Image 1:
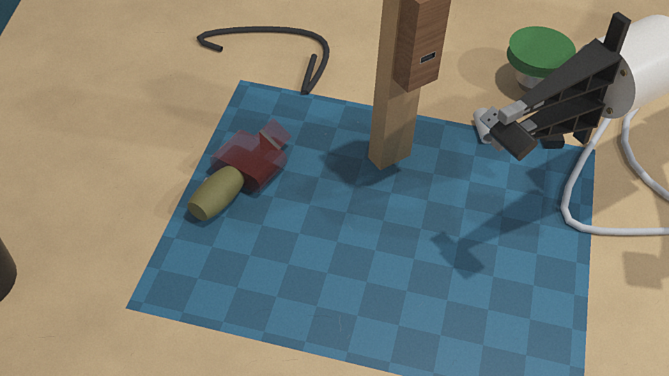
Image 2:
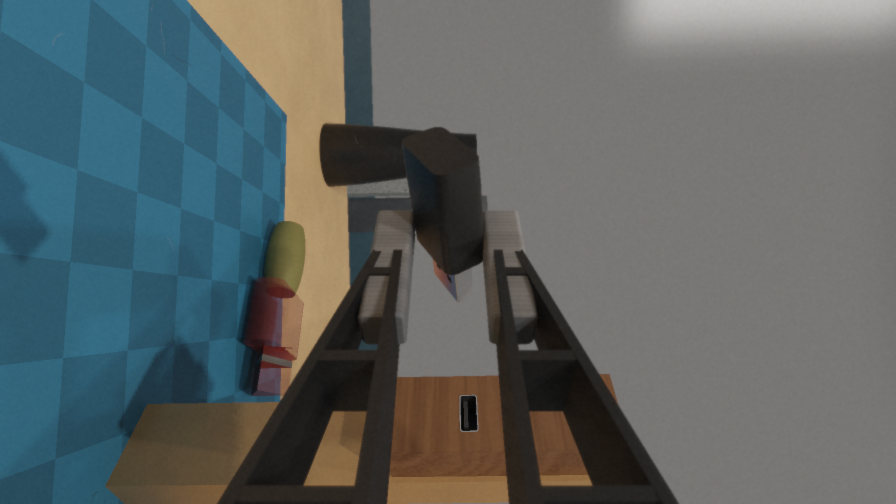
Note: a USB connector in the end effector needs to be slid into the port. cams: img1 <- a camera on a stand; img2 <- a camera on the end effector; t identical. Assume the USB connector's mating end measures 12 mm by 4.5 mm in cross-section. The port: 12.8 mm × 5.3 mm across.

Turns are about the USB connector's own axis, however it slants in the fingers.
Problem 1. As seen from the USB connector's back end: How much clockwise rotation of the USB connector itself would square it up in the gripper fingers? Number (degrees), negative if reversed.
+30
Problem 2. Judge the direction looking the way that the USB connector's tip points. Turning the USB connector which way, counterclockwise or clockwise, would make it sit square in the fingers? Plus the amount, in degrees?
30 deg clockwise
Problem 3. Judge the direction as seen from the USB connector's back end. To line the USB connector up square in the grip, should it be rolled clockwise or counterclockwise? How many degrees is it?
30 deg clockwise
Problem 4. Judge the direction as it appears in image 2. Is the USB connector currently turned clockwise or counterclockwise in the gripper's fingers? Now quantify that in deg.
30 deg counterclockwise
